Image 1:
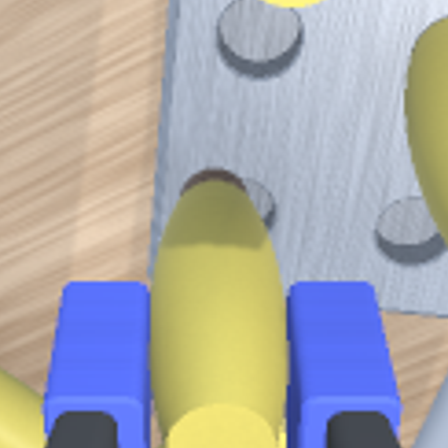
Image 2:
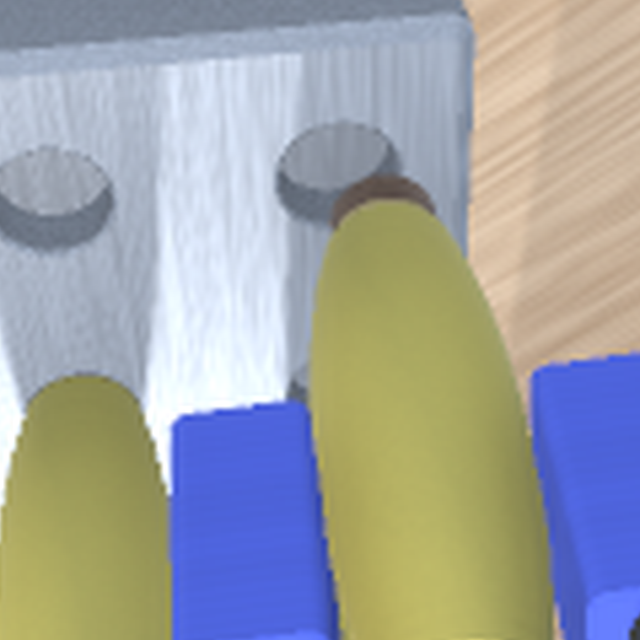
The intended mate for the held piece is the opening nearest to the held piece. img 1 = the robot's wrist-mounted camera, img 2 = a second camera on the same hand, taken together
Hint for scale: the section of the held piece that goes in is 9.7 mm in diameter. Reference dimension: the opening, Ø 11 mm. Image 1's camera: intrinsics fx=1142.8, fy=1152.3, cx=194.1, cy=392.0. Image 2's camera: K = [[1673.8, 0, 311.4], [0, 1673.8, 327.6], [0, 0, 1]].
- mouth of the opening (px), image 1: (236, 214)
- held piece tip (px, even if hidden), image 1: (213, 198)
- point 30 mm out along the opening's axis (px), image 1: (231, 330)
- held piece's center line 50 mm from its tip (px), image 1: (220, 420)
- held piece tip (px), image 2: (382, 216)
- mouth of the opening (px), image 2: (339, 178)
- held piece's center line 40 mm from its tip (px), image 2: (437, 538)
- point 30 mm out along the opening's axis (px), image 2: (390, 397)
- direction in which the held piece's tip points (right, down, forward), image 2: [-0.07, -0.63, 0.77]
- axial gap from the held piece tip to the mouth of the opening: 2 mm
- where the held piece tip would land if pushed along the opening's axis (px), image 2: (378, 203)
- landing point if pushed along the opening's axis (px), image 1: (214, 191)

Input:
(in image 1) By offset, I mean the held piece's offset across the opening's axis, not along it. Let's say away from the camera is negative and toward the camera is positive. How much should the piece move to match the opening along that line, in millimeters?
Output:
-3 mm

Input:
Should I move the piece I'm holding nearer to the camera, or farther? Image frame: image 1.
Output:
I should move it farther.

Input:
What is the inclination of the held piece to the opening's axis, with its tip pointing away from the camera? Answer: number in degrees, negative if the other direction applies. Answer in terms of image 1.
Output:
0

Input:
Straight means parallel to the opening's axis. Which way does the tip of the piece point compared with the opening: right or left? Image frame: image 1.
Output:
Left

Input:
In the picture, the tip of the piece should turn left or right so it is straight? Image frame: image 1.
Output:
right

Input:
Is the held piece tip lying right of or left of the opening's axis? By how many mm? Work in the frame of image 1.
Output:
left, 3 mm

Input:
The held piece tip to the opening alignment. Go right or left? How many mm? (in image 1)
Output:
right, 3 mm
